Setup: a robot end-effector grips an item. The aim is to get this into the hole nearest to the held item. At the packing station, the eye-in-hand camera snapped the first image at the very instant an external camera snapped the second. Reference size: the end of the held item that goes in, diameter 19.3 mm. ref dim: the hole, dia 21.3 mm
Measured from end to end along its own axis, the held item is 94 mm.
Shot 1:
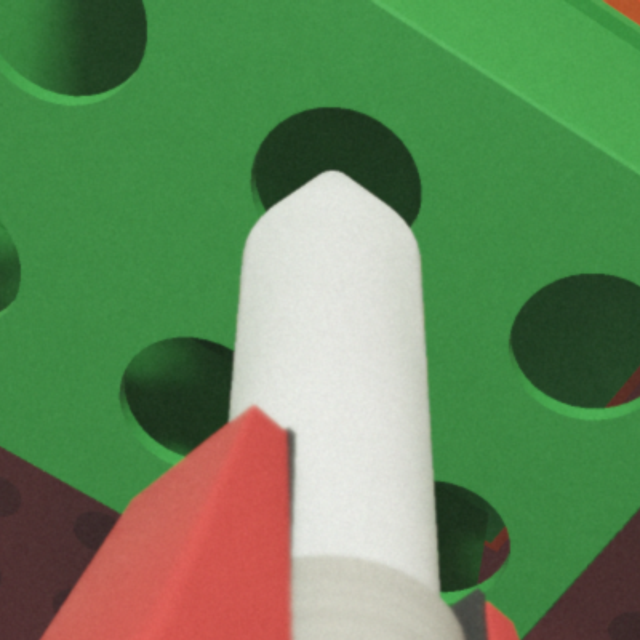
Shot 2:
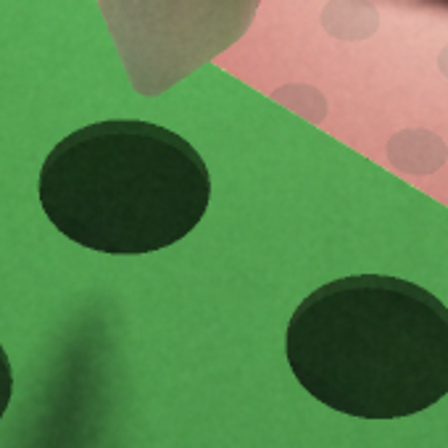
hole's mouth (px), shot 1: (335, 189)
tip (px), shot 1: (332, 190)
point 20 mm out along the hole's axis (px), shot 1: (307, 266)
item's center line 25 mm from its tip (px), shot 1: (331, 307)
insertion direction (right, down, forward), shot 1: [0.15, -0.62, 0.77]
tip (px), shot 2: (148, 80)
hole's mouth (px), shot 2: (124, 186)
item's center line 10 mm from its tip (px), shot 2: (163, 29)
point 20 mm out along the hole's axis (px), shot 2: (128, 77)
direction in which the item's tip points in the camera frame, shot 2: [-0.14, 0.43, 0.89]
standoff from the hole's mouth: 12.9 mm
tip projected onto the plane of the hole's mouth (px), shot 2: (145, 149)
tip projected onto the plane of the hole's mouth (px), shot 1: (350, 143)
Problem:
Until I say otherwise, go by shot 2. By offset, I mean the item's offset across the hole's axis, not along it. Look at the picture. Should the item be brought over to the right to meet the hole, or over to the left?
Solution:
left
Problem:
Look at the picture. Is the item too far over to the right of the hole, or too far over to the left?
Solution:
right
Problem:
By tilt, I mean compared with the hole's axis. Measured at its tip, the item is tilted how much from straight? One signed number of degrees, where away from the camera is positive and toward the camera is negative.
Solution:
+4°
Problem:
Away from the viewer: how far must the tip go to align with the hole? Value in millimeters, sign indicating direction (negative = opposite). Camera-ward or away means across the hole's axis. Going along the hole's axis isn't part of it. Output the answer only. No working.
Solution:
-5.9
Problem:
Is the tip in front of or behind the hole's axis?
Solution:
behind
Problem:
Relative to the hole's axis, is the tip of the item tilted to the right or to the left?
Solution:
left
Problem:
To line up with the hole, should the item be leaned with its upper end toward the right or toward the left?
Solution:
Its upper end should be leaned toward the left.
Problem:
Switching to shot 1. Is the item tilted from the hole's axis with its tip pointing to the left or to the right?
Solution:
left
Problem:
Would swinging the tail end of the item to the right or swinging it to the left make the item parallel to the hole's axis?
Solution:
left
